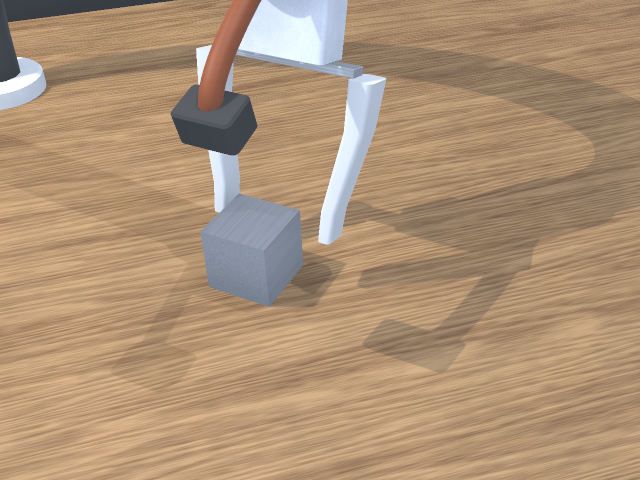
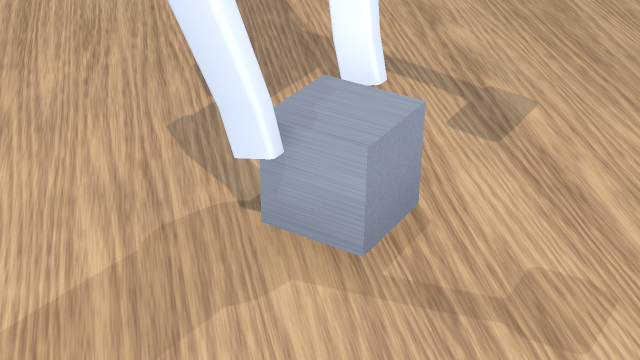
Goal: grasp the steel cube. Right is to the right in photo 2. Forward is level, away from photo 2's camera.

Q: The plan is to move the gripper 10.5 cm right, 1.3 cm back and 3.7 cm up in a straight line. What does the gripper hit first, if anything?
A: The steel cube
